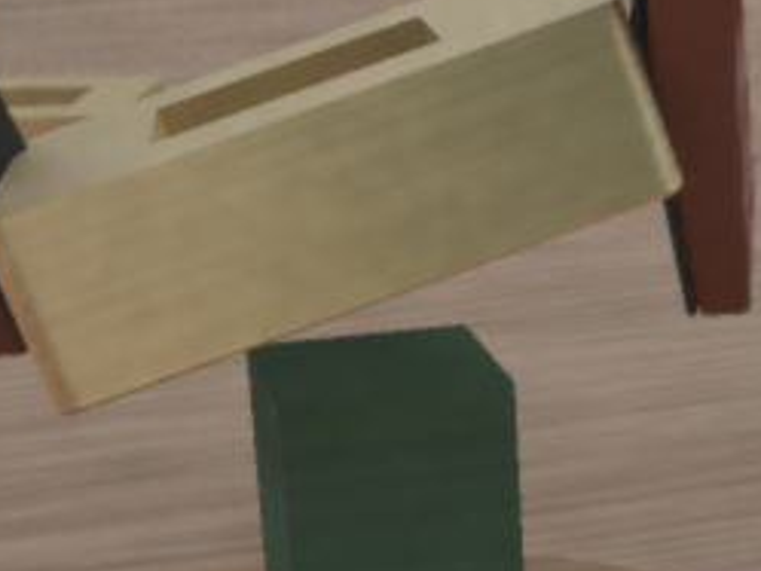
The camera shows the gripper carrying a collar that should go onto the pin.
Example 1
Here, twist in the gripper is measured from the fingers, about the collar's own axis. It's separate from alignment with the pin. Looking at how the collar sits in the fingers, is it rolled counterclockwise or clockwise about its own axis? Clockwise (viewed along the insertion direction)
Counterclockwise
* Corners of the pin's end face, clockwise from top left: x=245, y=345, x=464, y=323, x=515, y=382, x=277, y=407
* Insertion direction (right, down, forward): [0.02, 0.94, 0.34]

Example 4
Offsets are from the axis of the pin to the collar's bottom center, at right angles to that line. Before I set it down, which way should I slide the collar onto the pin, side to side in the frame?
Right

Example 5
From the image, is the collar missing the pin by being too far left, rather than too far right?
Yes

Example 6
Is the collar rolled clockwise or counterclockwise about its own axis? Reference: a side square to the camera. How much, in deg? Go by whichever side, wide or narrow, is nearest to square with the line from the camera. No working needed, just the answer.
1° clockwise
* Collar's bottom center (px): x=358, y=248
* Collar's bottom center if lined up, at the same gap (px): x=367, y=236
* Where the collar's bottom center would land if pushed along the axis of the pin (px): x=367, y=377

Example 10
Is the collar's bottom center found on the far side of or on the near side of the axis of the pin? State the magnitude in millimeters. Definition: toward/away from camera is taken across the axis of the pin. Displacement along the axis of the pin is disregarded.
4.0 mm to the near side

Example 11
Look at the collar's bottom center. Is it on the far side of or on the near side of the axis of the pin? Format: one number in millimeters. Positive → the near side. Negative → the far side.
4.0
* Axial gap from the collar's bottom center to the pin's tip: 11.0 mm
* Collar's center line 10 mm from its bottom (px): x=313, y=132

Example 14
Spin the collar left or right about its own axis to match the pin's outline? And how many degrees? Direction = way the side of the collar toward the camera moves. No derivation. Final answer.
6° right
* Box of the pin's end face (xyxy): [245, 323, 515, 407]

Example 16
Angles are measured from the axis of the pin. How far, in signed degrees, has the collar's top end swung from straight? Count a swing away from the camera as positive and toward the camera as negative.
+3°

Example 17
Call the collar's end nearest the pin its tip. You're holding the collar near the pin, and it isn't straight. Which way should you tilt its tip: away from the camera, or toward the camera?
away
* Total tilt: 17°
